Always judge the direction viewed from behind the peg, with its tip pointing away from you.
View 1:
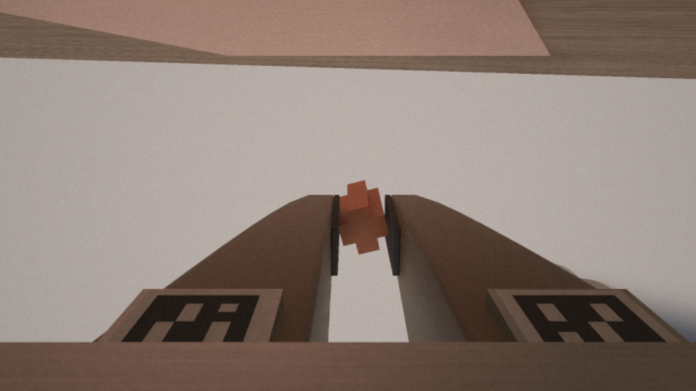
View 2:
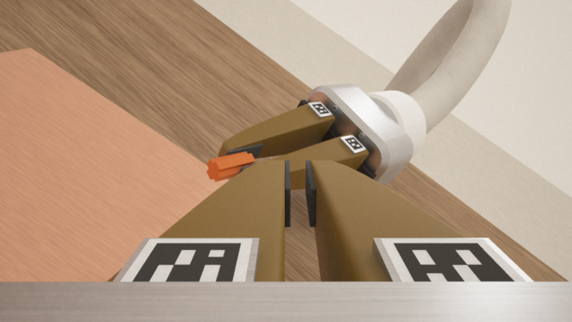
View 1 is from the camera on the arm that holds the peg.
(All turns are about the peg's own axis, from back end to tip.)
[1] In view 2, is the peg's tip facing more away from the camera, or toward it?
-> Toward

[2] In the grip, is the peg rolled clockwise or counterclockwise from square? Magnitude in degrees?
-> 14.1° counterclockwise
